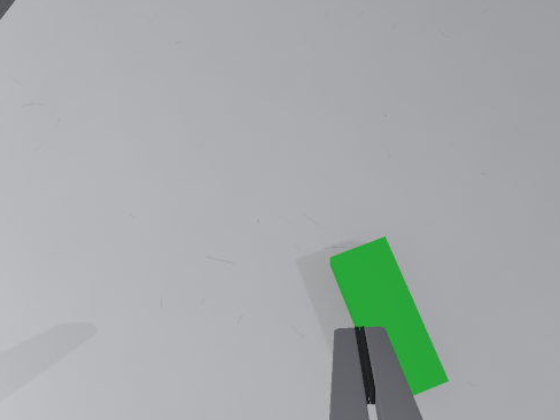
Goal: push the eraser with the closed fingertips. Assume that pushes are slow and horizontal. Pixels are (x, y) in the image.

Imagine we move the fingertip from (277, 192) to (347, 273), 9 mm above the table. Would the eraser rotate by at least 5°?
No
